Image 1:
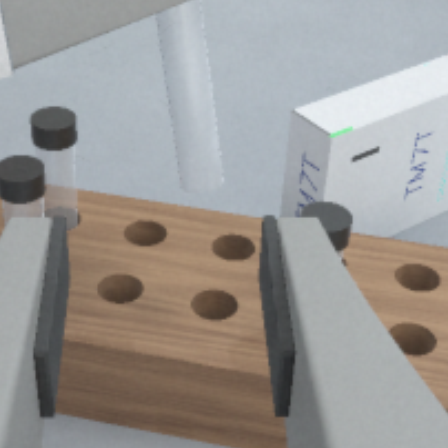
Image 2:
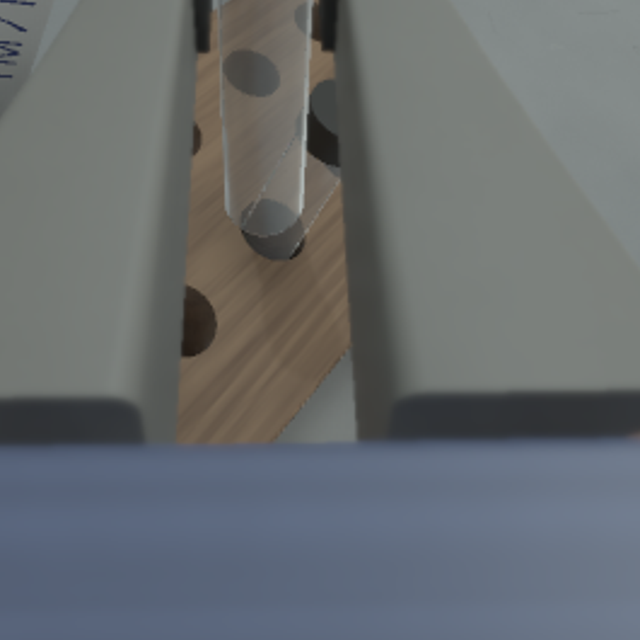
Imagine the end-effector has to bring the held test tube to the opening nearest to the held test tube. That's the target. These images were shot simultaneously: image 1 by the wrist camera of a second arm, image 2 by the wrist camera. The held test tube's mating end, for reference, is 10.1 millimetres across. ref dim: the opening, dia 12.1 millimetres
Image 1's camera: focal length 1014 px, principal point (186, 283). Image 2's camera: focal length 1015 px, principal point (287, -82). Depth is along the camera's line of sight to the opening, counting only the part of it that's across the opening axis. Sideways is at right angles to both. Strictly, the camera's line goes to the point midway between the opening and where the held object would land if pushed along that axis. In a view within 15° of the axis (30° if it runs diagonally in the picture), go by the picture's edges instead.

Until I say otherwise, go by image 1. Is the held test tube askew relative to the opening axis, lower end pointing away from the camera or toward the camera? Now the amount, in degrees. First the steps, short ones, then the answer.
If it were straight, the held test tube would be seen about 56° from end-on
It's seen about 74° from end-on
Its upper end leans 74 - 56 = 18° away from the camera, so its lower end points toward the camera
Final answer: toward, 18 degrees

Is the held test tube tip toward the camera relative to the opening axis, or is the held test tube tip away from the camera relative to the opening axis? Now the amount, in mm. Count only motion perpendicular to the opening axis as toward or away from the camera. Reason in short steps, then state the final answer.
Image 1: lower end at (202, 187), opening at (214, 304)
Image 2: lower end at (264, 205), opening at (179, 319)
Let g be the gap along the axis, d the offset away from image 1's camera, and s the offset to the right in image 1
s ≈ -4.4 mm
In image 1 it looks 26.9 mm out along the axis: 0.76 g + 0.65 d + 0.01 s = 26.9
In image 2 it looks 2.1 mm across the axis (right is positive): -1.0 d + 0.07 s = 2.1
Solving: g = 37.5 mm, d = -2.4 mm
Final answer: toward, 2.4 mm

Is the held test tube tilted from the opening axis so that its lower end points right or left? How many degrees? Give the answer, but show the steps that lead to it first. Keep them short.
Lower end at (202, 187)
30 mm back along its center line: (184, 56)
If it were straight, that would be at (208, 69)
The difference has a component of 24.7 px left
At about 4.63 px/mm, that's 24.7 / 4.63 = 5.3 mm
Its upper end leans asin(5.3 / 30) = 10° that way, so its lower end points right
Final answer: right, 10 degrees

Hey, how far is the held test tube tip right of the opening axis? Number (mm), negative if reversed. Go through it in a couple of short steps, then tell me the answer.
Lower end at (202, 187), opening at (214, 304)
Gap along the axis ≈ 37.5 mm
Pushed straight in, it lands at (197, 310)
Its miss has a component of 17.2 px left
Scale that way ≈ 3.92 px/mm
Offset = 17.2 / 3.92 = 4.4 mm
Final answer: -4.4

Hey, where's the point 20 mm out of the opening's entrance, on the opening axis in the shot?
(218, 242)

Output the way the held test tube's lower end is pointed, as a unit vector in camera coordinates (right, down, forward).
[0.14, 0.92, 0.37]

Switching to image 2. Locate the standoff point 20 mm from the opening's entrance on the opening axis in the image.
(221, 246)

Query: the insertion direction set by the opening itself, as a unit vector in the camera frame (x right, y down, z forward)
[-0.36, 0.74, 0.57]

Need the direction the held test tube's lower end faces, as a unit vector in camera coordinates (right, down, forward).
[-0.02, 0.77, 0.63]

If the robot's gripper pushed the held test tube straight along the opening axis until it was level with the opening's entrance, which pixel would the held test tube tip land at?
(178, 350)
